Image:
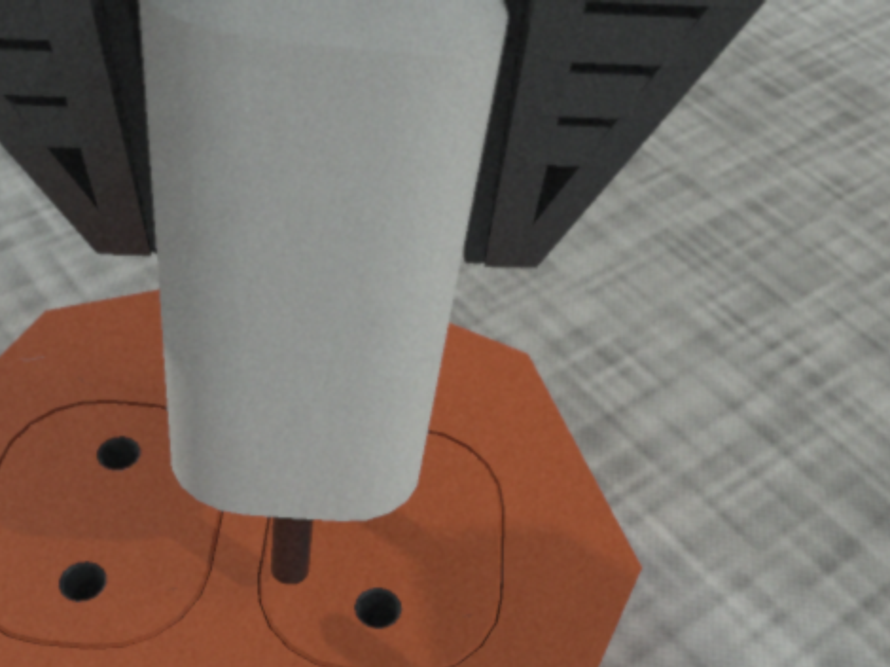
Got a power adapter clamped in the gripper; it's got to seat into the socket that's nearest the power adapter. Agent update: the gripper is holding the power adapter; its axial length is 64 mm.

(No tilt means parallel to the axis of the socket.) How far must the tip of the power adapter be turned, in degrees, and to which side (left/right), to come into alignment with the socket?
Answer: 4 degrees, right
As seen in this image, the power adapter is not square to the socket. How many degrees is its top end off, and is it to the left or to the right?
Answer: 4 degrees, to the right
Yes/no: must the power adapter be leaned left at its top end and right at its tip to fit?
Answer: yes
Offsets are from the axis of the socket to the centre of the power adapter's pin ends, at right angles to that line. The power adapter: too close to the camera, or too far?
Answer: Too far
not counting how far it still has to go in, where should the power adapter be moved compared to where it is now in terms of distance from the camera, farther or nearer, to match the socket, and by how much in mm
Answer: nearer, 2.1 mm
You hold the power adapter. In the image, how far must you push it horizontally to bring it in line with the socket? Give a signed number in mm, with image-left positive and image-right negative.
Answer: -11.0 mm
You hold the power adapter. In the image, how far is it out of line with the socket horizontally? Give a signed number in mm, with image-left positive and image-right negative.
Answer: +11.0 mm
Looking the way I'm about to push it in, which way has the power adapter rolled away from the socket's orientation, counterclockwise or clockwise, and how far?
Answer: Counterclockwise, 5°.
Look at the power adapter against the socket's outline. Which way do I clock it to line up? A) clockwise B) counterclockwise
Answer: A
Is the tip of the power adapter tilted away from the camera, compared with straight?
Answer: No
